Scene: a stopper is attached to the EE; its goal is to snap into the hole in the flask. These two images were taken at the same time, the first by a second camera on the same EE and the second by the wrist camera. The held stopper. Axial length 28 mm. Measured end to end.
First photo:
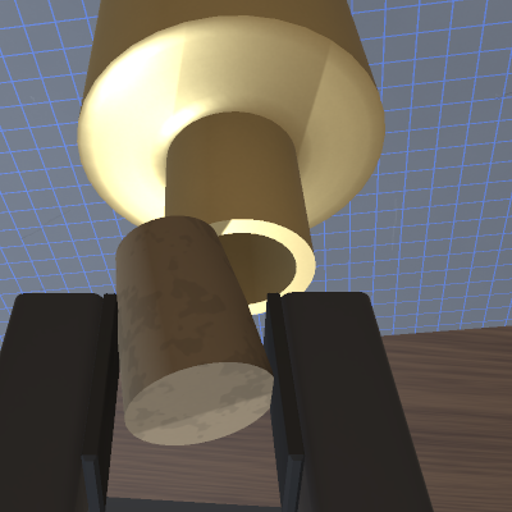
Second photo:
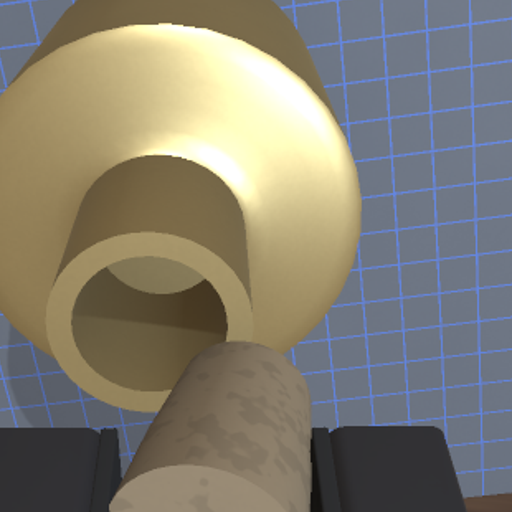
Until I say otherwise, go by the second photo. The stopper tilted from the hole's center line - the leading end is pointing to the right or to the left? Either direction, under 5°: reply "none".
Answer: Right
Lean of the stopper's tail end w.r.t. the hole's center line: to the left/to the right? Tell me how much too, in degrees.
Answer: 11° left
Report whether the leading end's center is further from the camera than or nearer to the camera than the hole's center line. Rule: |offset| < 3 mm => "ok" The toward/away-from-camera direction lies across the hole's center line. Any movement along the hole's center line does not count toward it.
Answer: Further
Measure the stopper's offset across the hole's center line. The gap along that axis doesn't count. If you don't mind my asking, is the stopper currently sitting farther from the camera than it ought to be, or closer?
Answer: farther
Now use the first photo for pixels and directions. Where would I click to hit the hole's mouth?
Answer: [238, 270]
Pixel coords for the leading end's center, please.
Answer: [167, 251]
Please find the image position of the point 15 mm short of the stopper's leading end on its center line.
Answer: [184, 328]
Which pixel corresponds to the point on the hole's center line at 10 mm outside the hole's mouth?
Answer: [242, 318]
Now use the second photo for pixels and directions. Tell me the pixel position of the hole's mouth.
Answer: [149, 326]
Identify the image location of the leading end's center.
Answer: [244, 398]
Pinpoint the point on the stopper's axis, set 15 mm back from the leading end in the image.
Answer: [224, 471]
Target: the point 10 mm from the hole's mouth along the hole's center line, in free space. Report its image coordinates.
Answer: [144, 368]
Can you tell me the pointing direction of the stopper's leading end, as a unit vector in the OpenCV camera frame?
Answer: [0.20, -0.39, 0.90]
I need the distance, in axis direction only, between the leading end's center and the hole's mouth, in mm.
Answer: 3.2
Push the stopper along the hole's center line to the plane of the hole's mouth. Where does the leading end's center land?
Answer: [243, 384]
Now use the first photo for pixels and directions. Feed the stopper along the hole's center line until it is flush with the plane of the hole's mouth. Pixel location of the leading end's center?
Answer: [168, 237]
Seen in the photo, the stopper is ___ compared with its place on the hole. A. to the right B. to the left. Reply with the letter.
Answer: B
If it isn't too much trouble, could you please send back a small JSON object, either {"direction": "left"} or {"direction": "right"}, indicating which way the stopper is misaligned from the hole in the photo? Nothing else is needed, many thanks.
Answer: {"direction": "left"}
